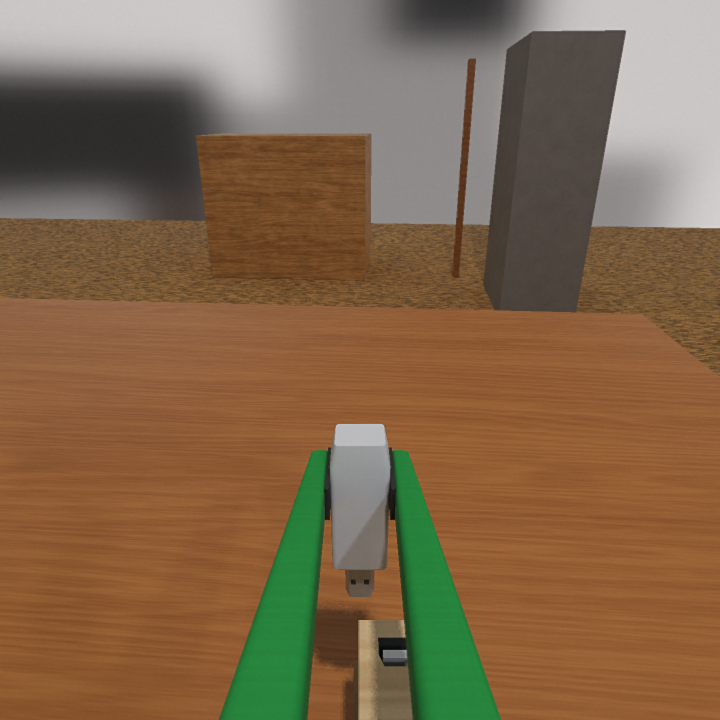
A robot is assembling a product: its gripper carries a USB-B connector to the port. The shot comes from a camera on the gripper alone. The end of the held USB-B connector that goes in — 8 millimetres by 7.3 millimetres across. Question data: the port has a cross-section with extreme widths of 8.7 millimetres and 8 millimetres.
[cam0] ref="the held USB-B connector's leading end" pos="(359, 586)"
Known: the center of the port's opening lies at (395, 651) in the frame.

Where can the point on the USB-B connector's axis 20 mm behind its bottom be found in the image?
(359, 530)
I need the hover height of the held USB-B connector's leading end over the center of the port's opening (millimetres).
6.2
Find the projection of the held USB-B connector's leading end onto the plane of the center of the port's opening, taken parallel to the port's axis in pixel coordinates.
(359, 603)
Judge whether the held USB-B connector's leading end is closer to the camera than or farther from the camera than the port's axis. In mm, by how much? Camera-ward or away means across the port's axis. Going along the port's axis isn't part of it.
14.6 mm farther
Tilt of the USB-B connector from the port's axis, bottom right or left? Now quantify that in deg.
0 degrees
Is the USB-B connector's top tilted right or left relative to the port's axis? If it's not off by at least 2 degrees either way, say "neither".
neither
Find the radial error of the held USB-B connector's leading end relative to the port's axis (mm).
17.6
